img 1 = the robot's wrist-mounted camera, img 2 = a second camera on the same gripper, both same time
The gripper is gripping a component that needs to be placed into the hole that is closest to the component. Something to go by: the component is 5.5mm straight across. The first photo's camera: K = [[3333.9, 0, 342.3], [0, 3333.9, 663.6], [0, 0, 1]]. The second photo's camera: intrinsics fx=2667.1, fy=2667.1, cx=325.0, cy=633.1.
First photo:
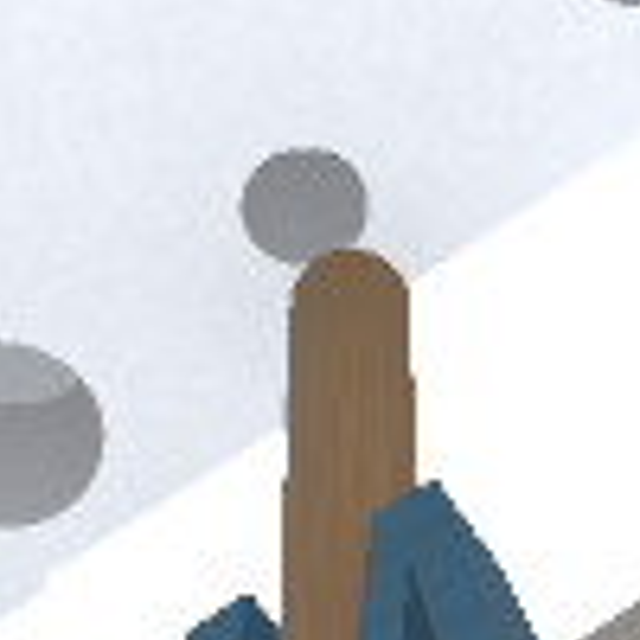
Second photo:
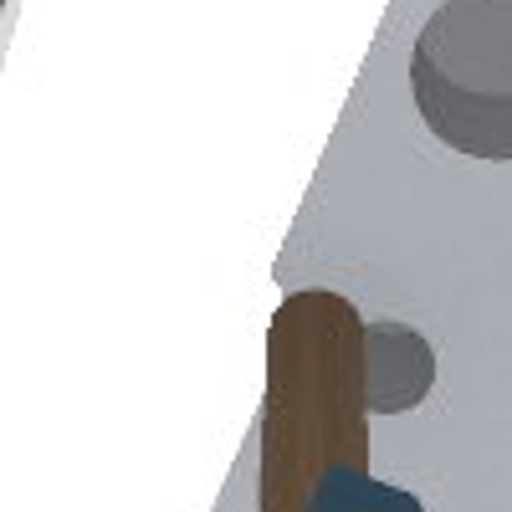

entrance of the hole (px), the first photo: (304, 206)
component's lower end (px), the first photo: (350, 305)
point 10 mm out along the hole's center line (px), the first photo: (310, 298)
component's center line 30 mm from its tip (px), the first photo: (352, 604)
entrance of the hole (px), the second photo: (385, 367)
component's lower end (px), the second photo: (315, 334)
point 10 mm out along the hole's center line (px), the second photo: (379, 433)
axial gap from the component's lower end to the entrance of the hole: 1.6 mm
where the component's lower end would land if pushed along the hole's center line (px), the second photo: (317, 325)
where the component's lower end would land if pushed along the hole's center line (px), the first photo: (349, 291)

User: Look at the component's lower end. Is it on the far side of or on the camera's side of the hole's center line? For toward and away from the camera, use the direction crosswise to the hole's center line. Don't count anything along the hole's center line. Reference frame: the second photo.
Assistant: camera's side

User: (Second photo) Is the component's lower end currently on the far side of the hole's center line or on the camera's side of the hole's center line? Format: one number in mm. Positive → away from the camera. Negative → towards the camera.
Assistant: -2.0

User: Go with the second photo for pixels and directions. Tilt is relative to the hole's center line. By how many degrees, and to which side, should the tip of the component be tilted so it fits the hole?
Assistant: 3° to the right

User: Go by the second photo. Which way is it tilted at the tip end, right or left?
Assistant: left
